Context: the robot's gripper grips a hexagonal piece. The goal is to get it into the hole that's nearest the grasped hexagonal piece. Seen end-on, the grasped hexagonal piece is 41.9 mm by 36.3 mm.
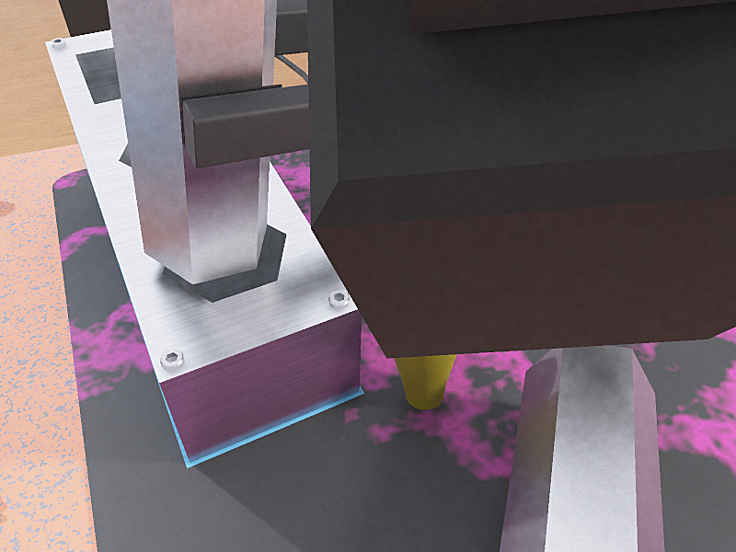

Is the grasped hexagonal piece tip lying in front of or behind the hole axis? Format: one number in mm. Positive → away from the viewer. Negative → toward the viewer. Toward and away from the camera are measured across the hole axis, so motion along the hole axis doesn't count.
3.7
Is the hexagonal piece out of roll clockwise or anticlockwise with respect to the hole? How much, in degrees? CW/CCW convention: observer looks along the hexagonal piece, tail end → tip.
0°
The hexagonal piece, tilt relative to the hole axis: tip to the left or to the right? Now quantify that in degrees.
7° left
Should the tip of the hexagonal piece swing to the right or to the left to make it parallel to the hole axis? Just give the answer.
Right
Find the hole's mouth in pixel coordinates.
[226, 253]
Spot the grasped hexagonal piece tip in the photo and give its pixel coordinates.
[208, 240]
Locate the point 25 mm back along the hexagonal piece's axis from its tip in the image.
[205, 183]
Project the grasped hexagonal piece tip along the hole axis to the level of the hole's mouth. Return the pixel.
[209, 248]
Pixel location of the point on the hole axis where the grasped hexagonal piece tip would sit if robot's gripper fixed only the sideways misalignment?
[225, 245]
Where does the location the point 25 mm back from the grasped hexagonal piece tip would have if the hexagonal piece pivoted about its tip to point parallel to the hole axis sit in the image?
[195, 183]
